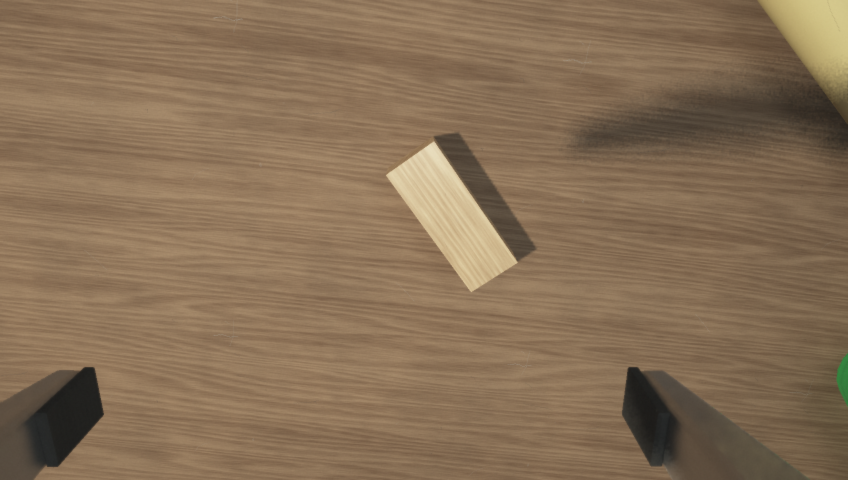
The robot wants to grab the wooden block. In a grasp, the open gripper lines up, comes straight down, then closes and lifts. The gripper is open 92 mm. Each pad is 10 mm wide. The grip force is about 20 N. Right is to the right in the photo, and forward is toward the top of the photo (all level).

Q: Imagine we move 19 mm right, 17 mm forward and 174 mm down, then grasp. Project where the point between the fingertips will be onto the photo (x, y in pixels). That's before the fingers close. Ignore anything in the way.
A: [439, 145]

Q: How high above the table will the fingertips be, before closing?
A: 5 mm

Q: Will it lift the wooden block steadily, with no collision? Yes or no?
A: No
